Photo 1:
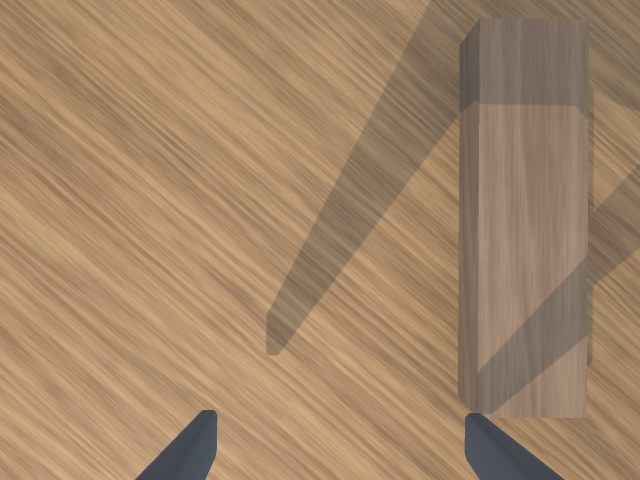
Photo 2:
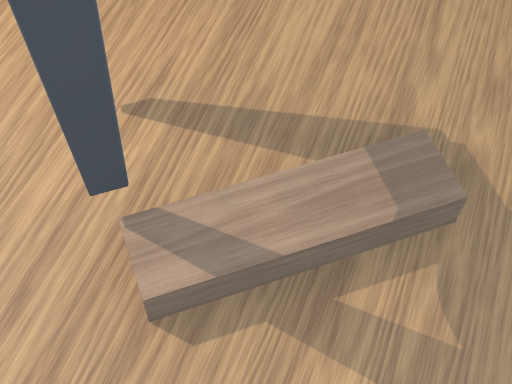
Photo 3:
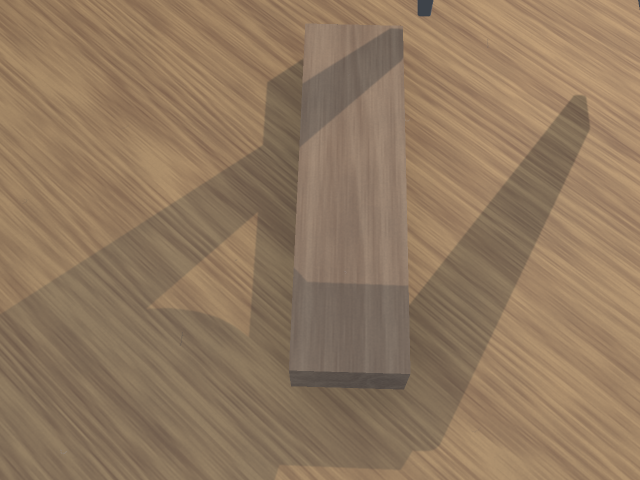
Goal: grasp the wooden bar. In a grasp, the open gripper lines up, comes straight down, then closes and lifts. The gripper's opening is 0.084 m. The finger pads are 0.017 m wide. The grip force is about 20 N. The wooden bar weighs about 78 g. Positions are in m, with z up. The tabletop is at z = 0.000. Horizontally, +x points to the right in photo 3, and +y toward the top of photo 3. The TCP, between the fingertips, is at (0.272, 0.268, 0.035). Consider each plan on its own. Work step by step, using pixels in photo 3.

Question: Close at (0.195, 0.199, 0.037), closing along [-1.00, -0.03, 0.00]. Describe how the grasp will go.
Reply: Open fingertips: (229, 154) and (462, 148)
Their height above the table: 0.037 m
Way in: clear.
Between the pads: nothing. They close 0.016 m short of it.
Answer: The fingers miss it, and close on air.

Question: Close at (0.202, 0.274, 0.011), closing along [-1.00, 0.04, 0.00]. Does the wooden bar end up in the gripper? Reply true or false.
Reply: Open fingertips: (261, 32) and (454, 39)
Their height above the table: 0.011 m
Way in: clear.
The fingers overlap it by 0.011 m from their tips.
Width at the pads: 0.040 m
Once gripped, the pads press on it head-on.
Weight: about 78 g
Center of mass: (350, 193), 0.073 m horizontally from the middle of where it's gripped
The pads can hold that.
Answer: true

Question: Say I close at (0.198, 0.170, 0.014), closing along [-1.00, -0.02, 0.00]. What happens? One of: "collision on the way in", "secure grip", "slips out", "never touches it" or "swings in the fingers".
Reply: Open fingertips: (239, 252) and (465, 248)
Their height above the table: 0.014 m
Way in: clear.
The fingers overlap it by 0.007 m from their tips.
Width at the pads: 0.040 m
Once gripped, the pads press on it head-on.
Weight: about 78 g
Center of mass: (350, 193), 0.026 m horizontally from the middle of where it's gripped
The pads can hold that.
Answer: secure grip

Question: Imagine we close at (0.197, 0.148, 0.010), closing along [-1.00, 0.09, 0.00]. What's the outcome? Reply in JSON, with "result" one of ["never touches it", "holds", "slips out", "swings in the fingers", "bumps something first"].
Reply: Open fingertips: (235, 299) and (466, 320)
Their height above the table: 0.010 m
Way in: clear.
The fingers overlap it by 0.011 m from their tips.
Width at the pads: 0.041 m
Once gripped, the pads press on it head-on.
Weight: about 78 g
Center of mass: (350, 193), 0.048 m horizontally from the middle of where it's gripped
The pads can hold that.
Answer: {"result": "holds"}

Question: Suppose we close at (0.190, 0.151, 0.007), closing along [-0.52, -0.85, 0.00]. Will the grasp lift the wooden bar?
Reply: Open fingertips: (269, 403) and (386, 219)
Their height above the table: 0.007 m
Way in: a finger hits the wooden bar at (406, 209).
Answer: No.

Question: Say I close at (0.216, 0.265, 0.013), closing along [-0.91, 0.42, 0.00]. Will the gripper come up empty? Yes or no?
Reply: Open fingertips: (301, 15) and (484, 82)
Their height above the table: 0.013 m
Way in: clear.
The fingers overlap it by 0.008 m from their tips.
They meet a corner or a slope.
That's too steep for friction to hold.
Answer: Yes
